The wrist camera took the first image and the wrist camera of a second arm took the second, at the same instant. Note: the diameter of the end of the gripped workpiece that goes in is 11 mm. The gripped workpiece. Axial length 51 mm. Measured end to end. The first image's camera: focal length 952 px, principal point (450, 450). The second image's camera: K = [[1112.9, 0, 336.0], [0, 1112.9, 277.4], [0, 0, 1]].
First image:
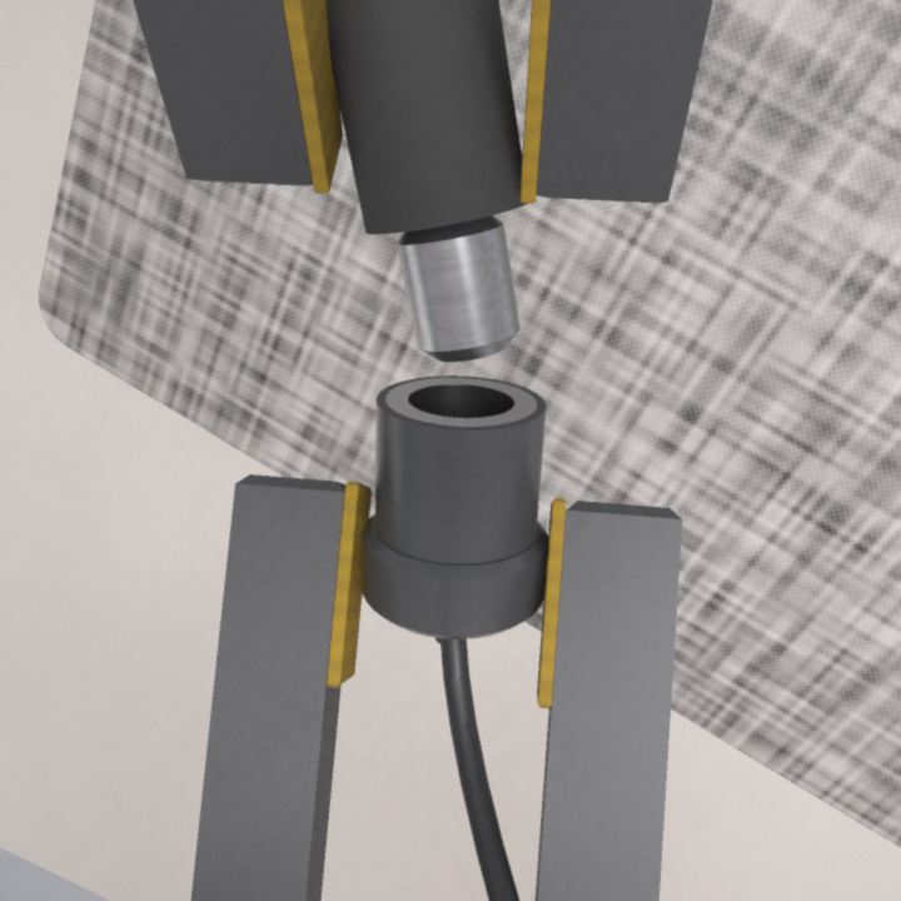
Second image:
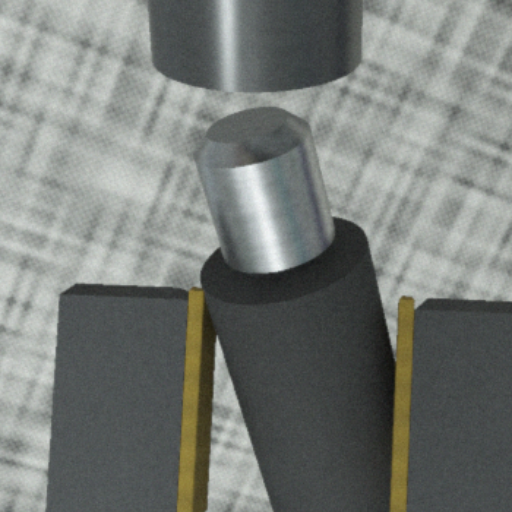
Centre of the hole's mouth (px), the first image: (461, 400)
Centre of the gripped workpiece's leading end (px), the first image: (471, 351)
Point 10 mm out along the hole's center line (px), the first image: (465, 310)
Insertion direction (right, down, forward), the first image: [-0.04, 0.93, 0.37]
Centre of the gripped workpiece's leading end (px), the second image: (247, 124)
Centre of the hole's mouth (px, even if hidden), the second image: (257, 56)
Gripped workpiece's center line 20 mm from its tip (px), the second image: (297, 309)
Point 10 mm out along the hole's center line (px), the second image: (259, 160)
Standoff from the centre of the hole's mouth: 5.9 mm
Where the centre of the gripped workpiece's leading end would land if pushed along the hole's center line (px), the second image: (245, 60)
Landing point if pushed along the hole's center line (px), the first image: (468, 405)

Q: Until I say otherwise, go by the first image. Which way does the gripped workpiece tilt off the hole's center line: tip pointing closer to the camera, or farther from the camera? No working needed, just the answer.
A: Closer

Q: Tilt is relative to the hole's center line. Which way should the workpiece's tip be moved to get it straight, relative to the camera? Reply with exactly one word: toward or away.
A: away

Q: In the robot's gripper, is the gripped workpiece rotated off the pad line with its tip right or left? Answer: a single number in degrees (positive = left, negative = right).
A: -13

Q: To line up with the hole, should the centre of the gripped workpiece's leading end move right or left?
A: Left

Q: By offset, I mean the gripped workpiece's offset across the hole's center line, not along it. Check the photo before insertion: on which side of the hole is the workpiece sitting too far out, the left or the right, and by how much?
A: The right, 0.8 mm

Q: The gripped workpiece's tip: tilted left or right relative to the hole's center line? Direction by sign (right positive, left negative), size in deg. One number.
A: 13

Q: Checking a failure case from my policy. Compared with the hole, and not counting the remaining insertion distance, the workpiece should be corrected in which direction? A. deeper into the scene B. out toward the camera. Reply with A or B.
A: A

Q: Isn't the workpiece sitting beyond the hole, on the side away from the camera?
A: No

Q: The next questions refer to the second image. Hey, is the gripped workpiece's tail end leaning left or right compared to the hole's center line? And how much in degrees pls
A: 13° right

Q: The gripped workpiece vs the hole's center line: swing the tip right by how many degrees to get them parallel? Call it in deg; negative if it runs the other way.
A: 13
